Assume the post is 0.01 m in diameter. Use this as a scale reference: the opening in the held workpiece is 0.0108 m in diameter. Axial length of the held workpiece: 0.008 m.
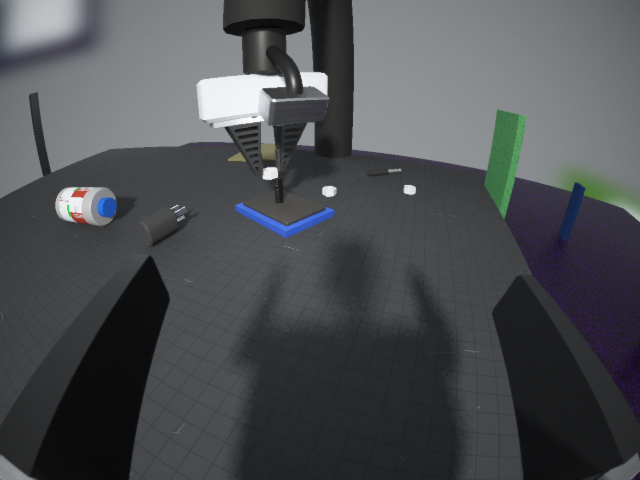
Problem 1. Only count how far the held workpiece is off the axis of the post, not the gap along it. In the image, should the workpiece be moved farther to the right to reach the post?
Yes
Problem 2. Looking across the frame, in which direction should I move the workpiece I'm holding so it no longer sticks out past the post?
To the right.
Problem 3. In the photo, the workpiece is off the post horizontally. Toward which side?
The left side
